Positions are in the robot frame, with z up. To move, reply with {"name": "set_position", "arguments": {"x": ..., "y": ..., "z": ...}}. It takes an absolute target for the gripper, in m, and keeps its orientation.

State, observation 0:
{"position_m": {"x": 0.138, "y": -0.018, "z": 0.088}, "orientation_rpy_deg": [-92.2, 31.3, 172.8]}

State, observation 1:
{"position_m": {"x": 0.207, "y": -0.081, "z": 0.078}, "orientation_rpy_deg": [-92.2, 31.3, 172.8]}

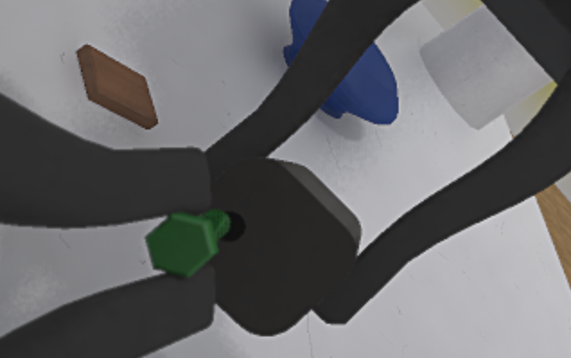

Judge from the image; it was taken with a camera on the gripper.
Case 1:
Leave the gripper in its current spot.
{"name": "set_position", "arguments": {"x": 0.207, "y": -0.081, "z": 0.078}}
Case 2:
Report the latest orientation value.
[-92.2, 31.3, 172.8]
